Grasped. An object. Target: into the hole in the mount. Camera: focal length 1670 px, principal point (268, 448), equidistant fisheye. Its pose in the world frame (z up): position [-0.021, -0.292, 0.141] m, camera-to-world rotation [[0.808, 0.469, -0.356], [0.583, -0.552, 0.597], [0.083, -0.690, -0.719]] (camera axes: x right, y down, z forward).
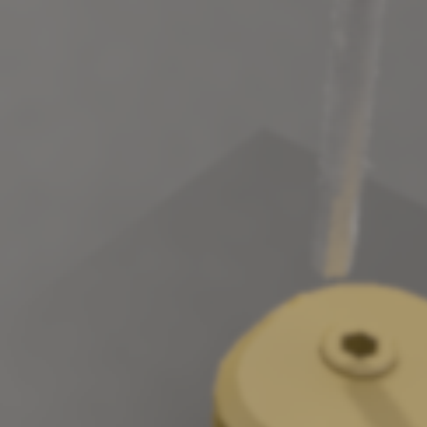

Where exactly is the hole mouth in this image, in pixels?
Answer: (359, 344)
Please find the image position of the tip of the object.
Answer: (331, 266)
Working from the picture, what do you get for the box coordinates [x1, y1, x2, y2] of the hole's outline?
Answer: [340, 330, 378, 358]
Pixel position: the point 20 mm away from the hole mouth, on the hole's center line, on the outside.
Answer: (386, 179)
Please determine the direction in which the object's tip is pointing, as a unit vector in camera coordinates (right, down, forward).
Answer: [-0.05, 0.66, 0.75]
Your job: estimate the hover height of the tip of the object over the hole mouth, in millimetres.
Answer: 7.8 mm
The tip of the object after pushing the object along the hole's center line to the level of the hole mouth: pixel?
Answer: (323, 327)
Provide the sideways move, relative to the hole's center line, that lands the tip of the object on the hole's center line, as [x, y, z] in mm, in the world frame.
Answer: [4.1, 0.4, 0.0]
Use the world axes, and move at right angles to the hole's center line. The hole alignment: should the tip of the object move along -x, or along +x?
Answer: +x
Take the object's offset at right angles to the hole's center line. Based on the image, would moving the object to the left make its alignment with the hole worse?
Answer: Yes
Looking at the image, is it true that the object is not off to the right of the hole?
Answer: Yes
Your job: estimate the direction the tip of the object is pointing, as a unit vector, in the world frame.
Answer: [0.00, 0.05, -1.00]
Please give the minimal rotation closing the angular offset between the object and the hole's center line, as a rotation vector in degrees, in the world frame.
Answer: [-3, 0, 0]
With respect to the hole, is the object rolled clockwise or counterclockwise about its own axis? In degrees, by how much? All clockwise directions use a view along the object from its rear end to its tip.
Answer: Can't tell exactly from this view: probably between 37.0° clockwise and 7.0° clockwise. A closer look or another angle would help.
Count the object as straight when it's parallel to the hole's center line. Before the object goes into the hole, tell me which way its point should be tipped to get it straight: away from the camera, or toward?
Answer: Toward
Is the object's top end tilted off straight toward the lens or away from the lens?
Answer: Toward the lens, 2.5 degrees.
